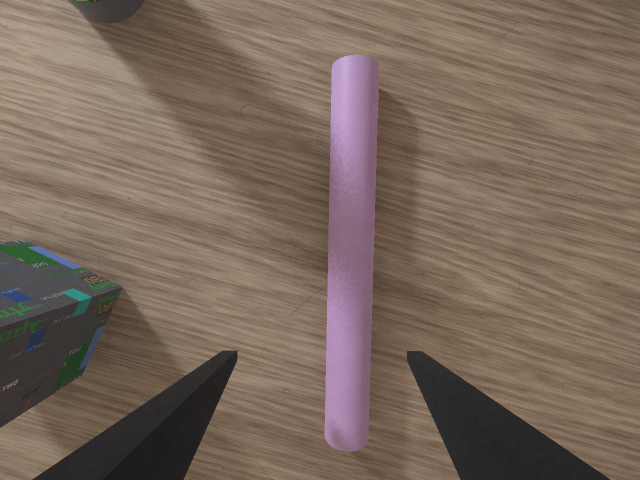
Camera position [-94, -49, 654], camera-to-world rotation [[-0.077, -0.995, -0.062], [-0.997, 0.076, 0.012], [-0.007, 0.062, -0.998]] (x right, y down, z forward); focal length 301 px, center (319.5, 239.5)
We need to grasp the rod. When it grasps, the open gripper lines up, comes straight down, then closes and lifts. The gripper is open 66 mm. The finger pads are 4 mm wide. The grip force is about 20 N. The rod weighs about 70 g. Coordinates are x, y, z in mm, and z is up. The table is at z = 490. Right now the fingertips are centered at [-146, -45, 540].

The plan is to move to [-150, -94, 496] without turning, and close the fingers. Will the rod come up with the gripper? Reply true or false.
false

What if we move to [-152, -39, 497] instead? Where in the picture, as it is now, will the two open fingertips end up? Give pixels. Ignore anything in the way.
[250, 331] and [374, 331]

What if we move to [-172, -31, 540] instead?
[208, 420] and [374, 421]

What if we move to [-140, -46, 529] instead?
[244, 329] and [400, 329]

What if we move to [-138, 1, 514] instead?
[154, 322] and [293, 323]

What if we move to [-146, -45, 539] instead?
[238, 353] and [406, 354]

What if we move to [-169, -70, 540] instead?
[305, 407] and [474, 408]

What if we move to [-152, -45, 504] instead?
[258, 335] and [387, 335]

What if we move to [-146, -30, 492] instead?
[235, 318] and [355, 318]
